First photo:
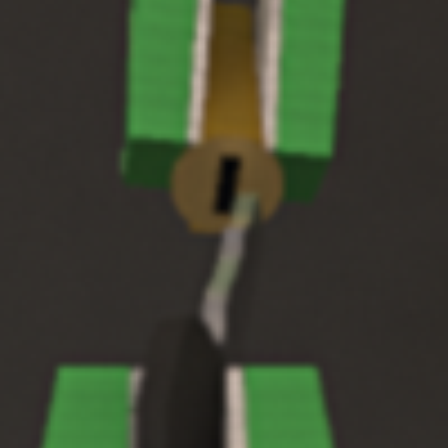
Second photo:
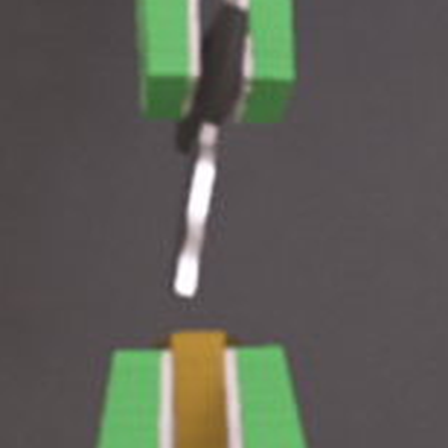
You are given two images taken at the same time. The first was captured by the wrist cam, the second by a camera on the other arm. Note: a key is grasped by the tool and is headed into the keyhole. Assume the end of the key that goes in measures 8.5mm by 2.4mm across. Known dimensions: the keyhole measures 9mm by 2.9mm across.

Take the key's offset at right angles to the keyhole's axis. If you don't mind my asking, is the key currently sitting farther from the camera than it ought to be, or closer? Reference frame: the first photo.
closer
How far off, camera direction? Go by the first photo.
1.6 mm too close to the camera.
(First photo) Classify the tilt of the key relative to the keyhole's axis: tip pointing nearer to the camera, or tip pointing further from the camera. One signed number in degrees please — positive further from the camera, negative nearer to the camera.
-6.8
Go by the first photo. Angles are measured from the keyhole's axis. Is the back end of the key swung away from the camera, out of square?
Yes
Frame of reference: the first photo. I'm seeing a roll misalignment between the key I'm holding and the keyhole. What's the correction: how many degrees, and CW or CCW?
21.5° CW
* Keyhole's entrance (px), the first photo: (227, 185)
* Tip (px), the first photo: (249, 202)
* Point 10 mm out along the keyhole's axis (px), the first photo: (229, 222)
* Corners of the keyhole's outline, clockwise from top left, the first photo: (220, 153), (243, 155), (233, 216), (211, 214)
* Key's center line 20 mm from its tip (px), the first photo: (228, 302)
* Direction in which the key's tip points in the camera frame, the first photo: [0.18, -0.47, 0.86]
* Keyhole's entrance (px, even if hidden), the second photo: (197, 346)
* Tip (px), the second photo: (181, 295)
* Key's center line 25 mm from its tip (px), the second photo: (198, 170)
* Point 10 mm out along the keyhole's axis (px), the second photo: (196, 288)
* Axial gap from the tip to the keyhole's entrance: 8.2 mm
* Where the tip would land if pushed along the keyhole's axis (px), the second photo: (182, 342)
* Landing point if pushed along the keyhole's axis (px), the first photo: (247, 172)
